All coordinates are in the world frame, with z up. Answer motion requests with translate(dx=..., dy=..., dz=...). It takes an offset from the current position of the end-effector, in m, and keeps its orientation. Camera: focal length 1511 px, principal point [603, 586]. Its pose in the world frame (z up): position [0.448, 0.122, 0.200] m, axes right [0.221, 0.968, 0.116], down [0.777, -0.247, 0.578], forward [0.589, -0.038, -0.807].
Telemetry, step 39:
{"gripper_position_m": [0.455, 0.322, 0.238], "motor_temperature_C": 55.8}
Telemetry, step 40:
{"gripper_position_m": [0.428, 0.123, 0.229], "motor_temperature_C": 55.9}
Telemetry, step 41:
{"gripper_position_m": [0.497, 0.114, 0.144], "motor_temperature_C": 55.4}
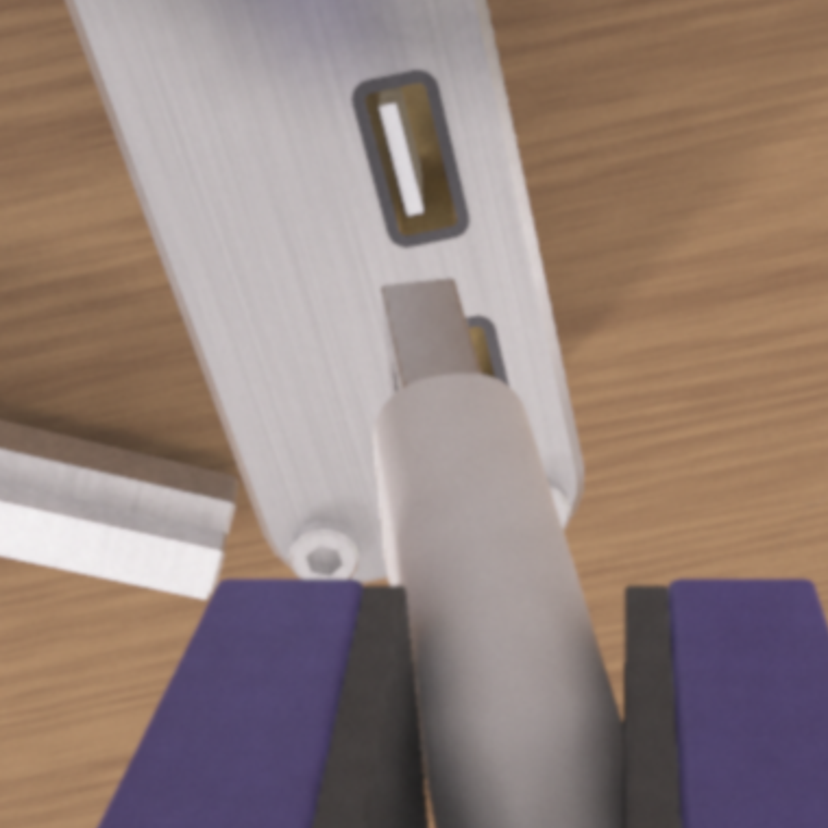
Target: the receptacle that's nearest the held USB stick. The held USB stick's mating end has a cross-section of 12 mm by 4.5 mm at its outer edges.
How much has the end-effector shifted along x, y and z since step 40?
[0.069, -0.009, -0.085]
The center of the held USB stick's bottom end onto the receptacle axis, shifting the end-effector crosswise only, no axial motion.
translate(dx=0.002, dy=-0.001, dz=0.000)
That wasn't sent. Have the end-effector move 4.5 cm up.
translate(dx=0.000, dy=0.000, dz=0.045)
